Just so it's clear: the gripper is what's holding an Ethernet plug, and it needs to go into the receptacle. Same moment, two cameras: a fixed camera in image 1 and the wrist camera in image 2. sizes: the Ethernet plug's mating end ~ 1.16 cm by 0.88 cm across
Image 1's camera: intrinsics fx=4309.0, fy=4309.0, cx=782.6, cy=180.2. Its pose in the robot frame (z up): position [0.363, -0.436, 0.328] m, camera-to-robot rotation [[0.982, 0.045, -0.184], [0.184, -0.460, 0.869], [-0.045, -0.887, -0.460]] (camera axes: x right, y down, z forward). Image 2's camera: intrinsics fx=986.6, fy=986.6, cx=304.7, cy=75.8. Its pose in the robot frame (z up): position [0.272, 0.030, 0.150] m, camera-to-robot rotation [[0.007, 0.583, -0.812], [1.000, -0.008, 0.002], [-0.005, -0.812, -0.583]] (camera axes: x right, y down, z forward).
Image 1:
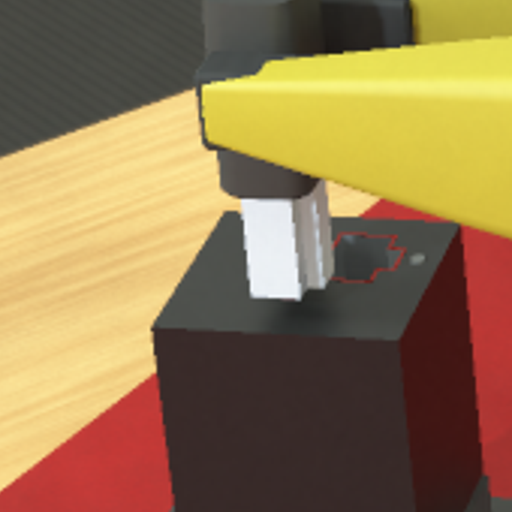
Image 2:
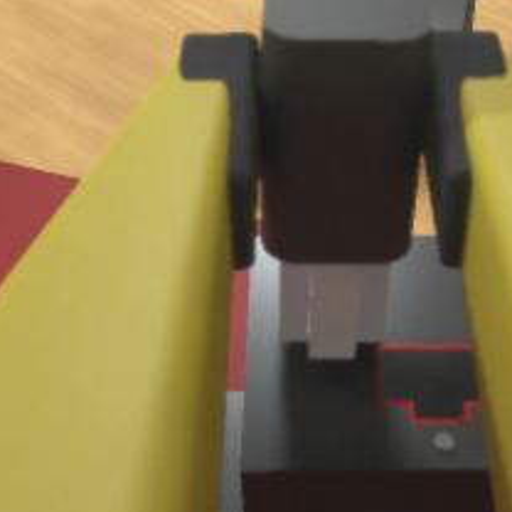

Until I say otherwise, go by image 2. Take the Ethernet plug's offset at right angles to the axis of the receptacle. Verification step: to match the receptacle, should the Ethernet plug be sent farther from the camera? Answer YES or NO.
NO
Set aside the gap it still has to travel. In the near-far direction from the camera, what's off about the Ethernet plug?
It's too far from the camera.
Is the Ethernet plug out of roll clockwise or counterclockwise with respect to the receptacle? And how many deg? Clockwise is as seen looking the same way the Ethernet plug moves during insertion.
0.0 degrees
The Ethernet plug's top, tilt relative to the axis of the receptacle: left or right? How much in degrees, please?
Right, 1.4 degrees
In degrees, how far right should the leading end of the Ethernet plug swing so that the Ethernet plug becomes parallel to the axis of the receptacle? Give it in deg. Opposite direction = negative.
1.4
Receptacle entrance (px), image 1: (355, 257)
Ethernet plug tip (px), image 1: (288, 278)
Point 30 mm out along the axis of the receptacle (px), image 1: (334, 53)
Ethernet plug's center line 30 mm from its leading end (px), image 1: (267, 68)
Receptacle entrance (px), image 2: (434, 374)
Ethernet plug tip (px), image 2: (330, 319)
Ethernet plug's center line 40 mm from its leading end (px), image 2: (345, 22)
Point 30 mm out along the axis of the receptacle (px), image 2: (457, 169)
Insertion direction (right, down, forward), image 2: [0.01, 0.81, 0.58]
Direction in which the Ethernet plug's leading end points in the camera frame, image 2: [-0.02, 0.81, 0.59]
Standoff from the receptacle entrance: 2.7 mm
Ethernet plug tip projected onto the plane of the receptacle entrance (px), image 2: (330, 335)
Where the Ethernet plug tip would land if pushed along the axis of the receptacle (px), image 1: (290, 297)
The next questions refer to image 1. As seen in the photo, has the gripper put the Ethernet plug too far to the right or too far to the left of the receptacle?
It has put it too far to the left.
